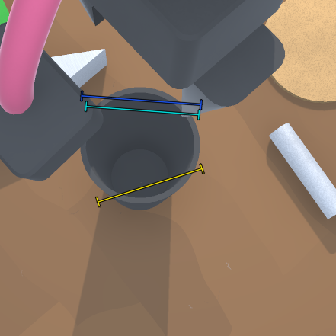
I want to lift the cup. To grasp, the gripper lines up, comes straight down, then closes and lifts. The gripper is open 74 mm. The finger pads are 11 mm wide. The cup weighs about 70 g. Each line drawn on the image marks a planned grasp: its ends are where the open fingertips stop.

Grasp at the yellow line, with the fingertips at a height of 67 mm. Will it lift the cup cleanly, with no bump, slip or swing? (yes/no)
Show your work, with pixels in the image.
Open fingertips: (98, 201) and (201, 168)
Way in: clear.
The fingers overlap it by 39 mm from their tips.
Width at the pads: 66 mm
Once gripped, the pads press on it about 20° from head-on.
Weight: about 70 g
Center of mass: (139, 163), 20 mm horizontally from the middle of where it's gripped
The pads can hold that.
Answer: yes
